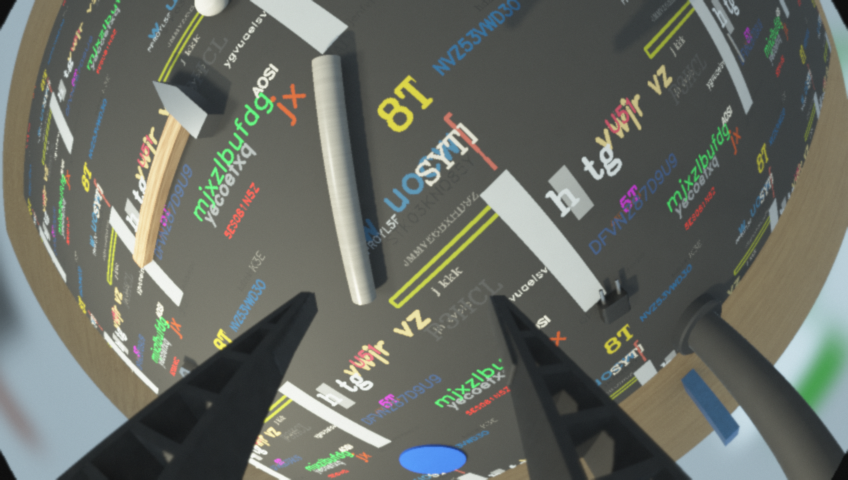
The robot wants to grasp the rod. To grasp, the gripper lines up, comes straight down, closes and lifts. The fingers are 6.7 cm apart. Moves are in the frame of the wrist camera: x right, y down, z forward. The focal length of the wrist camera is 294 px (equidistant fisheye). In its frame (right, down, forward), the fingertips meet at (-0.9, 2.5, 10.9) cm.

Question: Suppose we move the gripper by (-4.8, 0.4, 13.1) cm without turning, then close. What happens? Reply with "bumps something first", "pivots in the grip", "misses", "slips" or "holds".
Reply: holds
